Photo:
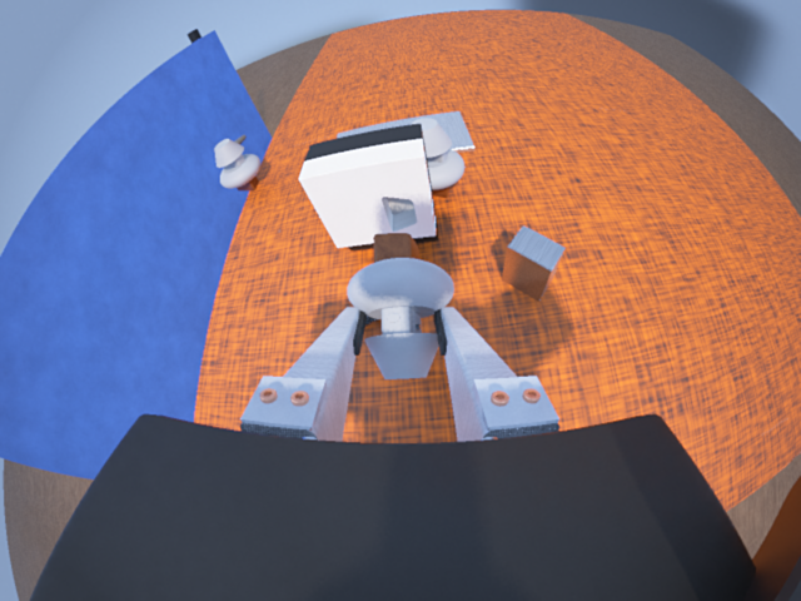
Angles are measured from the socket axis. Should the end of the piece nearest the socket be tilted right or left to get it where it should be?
right
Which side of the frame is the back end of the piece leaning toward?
Right
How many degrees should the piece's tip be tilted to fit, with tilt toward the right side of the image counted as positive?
3°
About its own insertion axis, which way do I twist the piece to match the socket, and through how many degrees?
Clockwise, through 5 degrees.
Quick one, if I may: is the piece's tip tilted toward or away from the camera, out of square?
Toward
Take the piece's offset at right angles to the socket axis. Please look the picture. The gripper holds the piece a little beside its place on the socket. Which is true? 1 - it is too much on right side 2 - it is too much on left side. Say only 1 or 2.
2
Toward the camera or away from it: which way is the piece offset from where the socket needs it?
Toward
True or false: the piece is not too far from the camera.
True
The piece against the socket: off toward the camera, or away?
toward the camera
